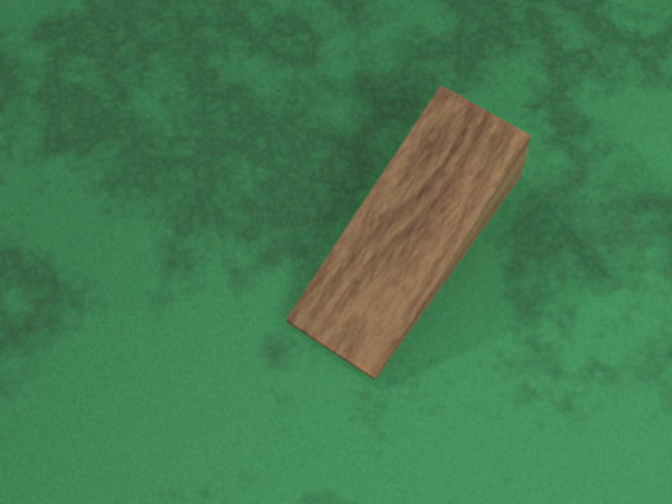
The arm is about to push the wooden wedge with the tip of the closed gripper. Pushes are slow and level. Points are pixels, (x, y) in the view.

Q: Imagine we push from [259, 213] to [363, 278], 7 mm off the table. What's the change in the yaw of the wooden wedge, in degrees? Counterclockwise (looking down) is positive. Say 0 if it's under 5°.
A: 21
